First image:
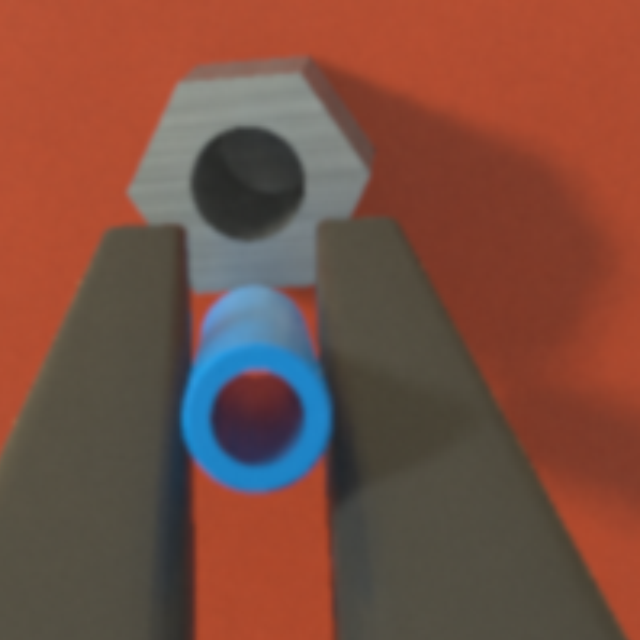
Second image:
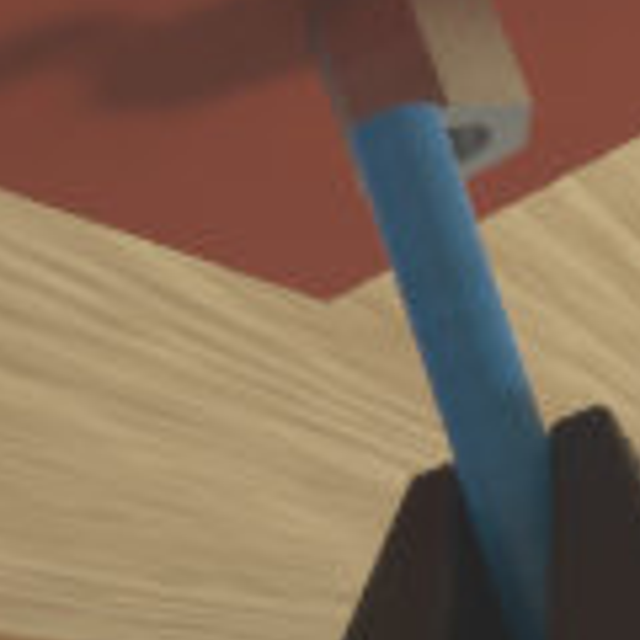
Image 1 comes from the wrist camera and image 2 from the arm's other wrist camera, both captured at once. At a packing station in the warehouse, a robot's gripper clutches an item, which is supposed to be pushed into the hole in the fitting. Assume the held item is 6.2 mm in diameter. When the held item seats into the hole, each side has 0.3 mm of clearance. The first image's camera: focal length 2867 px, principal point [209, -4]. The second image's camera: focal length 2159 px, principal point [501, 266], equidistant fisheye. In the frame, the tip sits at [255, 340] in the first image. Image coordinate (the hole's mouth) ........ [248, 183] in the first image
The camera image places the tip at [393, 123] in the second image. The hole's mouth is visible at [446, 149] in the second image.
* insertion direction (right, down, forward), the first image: [0.08, -0.05, 1.00]
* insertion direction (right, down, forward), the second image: [-0.34, -0.88, 0.34]
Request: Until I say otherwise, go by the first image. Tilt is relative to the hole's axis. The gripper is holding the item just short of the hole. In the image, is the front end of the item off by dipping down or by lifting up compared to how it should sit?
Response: down
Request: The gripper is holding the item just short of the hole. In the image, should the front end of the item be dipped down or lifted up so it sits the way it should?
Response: up
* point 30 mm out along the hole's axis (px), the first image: [205, 259]
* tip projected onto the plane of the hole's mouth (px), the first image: [255, 339]
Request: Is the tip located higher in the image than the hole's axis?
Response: no
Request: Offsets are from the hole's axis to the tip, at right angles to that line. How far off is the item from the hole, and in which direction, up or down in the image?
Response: 9.0 mm down
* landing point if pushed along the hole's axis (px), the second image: [390, 116]
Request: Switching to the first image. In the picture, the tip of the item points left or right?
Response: left
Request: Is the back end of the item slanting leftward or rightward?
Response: It slants rightward.
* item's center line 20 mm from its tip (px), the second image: [487, 407]
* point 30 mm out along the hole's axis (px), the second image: [597, 544]
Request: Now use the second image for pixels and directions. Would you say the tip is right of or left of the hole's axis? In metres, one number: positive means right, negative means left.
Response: -0.0027
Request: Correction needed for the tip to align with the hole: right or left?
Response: right
